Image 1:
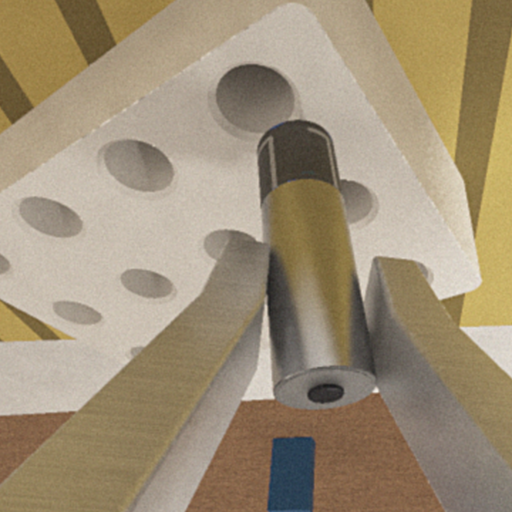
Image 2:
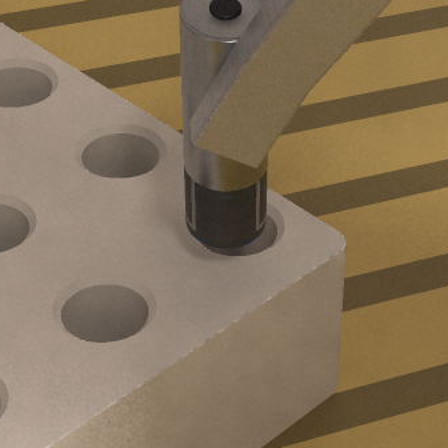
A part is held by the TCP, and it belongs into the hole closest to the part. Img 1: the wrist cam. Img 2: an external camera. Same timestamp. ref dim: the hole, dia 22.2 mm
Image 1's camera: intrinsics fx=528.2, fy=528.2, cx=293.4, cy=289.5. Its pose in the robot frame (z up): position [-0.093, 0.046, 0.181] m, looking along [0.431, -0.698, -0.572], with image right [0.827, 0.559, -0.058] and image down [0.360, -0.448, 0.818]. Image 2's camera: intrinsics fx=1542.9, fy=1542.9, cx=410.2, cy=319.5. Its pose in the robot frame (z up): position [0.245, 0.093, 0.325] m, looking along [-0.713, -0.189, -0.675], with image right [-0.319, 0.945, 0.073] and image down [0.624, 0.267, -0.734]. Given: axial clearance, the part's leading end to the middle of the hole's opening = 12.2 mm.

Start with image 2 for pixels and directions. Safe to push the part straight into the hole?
Not yet. Swing the part's tail end 8.2° away from the viewer, pivoting on its tip. Shift the part 3 mm to the right and 13 mm away from the viewer. Then guide it straight in.
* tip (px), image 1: (295, 150)
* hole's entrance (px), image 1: (254, 104)
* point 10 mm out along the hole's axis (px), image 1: (250, 128)
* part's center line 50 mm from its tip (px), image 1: (314, 305)
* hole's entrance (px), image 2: (237, 225)
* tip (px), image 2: (226, 219)
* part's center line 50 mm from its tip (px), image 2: (225, 76)
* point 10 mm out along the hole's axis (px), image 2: (236, 196)
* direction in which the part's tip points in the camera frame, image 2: [-0.09, 0.63, 0.77]
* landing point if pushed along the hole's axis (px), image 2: (226, 255)
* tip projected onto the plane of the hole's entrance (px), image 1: (297, 121)

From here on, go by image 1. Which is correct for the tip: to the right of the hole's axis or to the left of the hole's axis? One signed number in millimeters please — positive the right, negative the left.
13

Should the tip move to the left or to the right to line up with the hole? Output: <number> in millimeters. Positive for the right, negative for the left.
-13
